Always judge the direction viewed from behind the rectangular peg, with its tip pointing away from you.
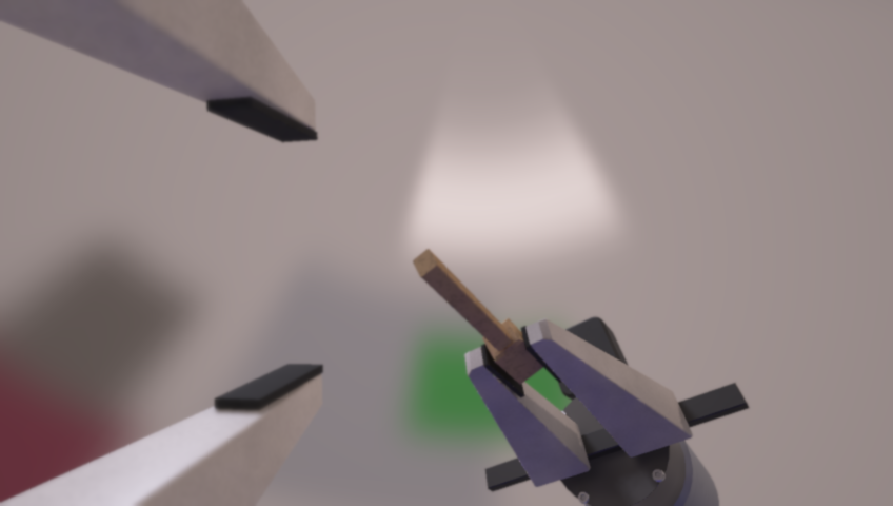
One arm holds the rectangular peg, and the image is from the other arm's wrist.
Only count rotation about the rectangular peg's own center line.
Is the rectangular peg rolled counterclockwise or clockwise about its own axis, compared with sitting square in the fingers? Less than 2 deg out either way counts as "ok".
Clockwise
